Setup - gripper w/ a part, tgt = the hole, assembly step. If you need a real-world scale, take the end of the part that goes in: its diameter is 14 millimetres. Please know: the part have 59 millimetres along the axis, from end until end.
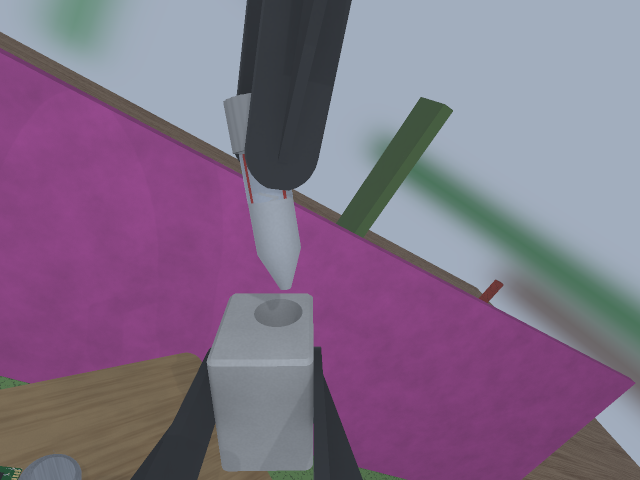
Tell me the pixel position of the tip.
[285, 288]
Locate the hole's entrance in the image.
[278, 312]
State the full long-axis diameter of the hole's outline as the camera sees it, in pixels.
48
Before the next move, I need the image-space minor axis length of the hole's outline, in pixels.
28
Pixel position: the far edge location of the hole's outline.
[278, 298]
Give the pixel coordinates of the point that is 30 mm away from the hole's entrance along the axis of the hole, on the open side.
[275, 230]
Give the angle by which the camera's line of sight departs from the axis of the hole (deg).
55
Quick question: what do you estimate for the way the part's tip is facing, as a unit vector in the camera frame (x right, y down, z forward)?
[0.15, 0.97, 0.19]
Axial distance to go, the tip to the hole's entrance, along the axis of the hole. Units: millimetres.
10.1 mm
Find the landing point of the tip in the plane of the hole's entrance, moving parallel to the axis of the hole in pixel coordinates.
[286, 314]
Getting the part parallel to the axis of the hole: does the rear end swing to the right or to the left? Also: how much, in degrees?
7° right
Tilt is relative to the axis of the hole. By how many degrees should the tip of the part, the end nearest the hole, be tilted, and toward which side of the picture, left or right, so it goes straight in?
7° to the left
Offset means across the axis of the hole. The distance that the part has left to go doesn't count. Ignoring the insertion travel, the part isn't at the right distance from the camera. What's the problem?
It's too close to the camera.
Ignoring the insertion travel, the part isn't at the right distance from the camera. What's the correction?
Move it farther from the camera.
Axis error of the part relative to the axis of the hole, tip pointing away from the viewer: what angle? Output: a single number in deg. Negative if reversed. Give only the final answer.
-14
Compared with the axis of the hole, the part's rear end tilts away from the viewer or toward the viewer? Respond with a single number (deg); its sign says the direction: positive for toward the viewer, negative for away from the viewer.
-14
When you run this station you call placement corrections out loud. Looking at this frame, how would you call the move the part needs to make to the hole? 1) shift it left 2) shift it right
1
